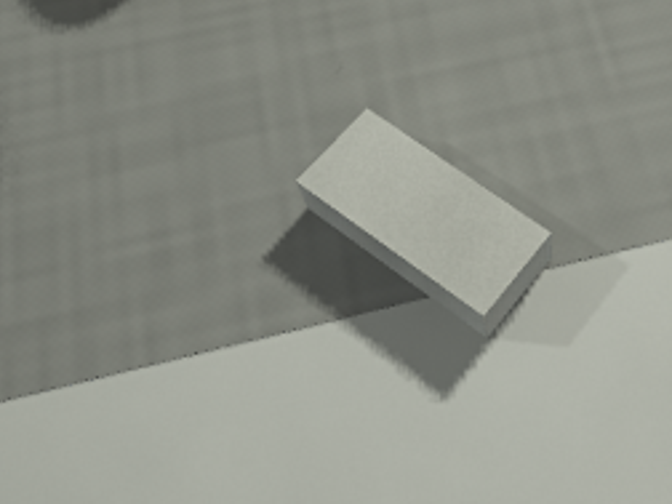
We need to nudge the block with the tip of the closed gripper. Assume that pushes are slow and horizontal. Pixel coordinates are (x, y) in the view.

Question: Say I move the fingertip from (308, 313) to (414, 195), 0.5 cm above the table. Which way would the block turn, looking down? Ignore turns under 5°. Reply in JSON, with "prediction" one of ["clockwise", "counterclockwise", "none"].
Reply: {"prediction": "clockwise"}
